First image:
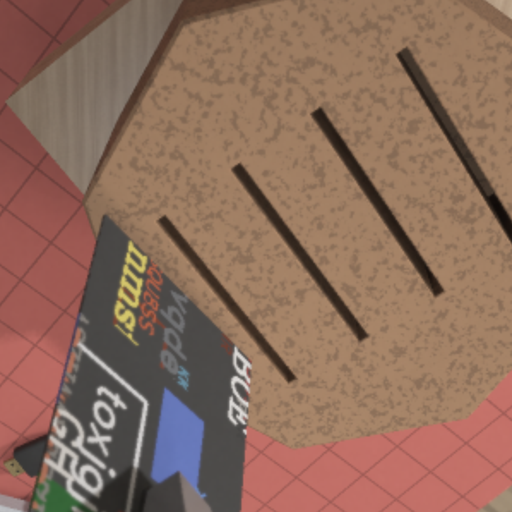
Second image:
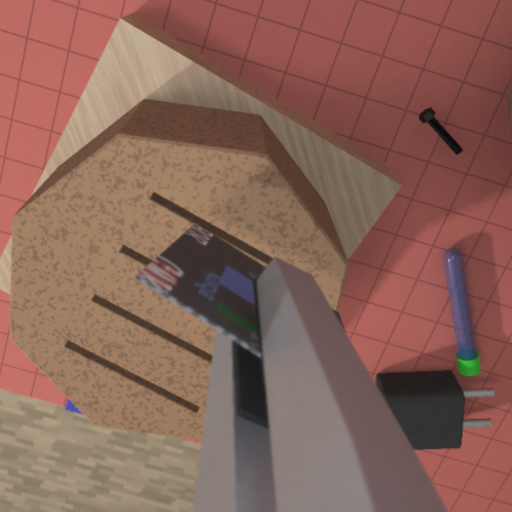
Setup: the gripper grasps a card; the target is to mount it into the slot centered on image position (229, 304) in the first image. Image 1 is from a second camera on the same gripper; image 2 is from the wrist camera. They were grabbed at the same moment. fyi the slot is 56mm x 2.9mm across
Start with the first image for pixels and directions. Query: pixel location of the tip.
(182, 292)
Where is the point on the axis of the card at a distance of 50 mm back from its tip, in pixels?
(157, 462)
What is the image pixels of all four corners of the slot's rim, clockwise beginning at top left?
(155, 221), (164, 215), (296, 378), (287, 383)
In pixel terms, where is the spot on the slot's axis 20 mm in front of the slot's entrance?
(226, 344)
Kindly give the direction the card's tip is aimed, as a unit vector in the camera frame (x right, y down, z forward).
[0.06, -0.74, 0.67]
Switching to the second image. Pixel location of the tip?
(266, 268)
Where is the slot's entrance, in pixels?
(224, 235)
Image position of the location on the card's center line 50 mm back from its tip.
(261, 306)
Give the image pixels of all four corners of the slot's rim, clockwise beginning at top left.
(153, 192), (296, 271), (292, 277), (149, 199)
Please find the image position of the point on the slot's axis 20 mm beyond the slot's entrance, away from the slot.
(223, 260)
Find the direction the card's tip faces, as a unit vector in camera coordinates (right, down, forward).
[0.12, -0.12, 0.99]
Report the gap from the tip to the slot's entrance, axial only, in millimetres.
14.5 mm
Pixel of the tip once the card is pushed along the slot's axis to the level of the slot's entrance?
(264, 250)
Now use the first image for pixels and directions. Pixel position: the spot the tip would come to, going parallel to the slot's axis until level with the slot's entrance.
(186, 265)
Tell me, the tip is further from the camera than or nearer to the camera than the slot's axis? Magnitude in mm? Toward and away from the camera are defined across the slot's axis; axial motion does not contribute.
nearer, 9.0 mm
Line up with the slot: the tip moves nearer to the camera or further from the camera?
further
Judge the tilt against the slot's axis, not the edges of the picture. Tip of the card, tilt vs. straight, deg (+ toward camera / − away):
14.8°
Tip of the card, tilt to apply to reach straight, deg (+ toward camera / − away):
-14.8°
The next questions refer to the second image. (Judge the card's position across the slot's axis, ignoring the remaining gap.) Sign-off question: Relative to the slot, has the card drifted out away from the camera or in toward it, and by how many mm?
Out away from the camera, 5.8 mm
